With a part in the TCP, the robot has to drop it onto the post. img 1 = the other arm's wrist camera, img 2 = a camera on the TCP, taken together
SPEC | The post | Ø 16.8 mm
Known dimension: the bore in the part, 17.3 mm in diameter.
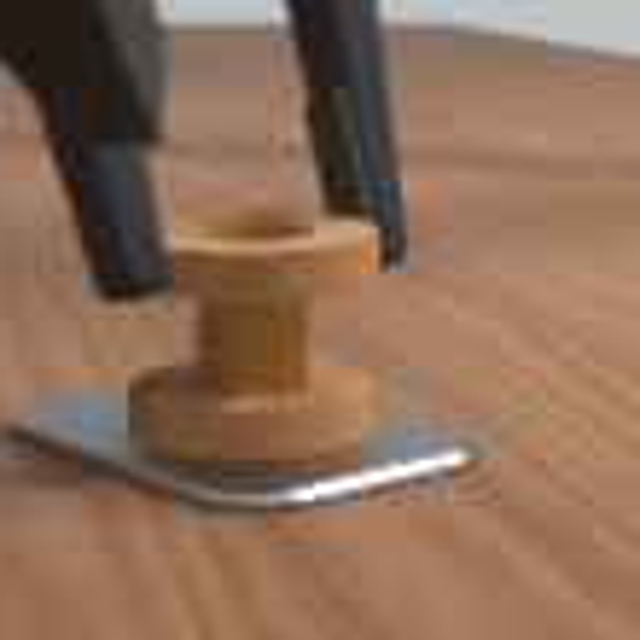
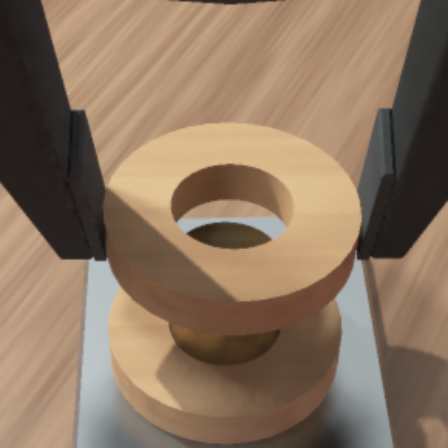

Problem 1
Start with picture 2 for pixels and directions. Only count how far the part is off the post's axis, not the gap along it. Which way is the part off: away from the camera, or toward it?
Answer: away
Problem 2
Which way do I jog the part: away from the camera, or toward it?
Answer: toward
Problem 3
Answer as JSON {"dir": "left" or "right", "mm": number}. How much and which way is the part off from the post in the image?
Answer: {"dir": "right", "mm": 0.7}
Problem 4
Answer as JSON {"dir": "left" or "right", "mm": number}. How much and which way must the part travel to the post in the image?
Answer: {"dir": "left", "mm": 0.7}
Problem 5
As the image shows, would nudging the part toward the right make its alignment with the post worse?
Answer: Yes
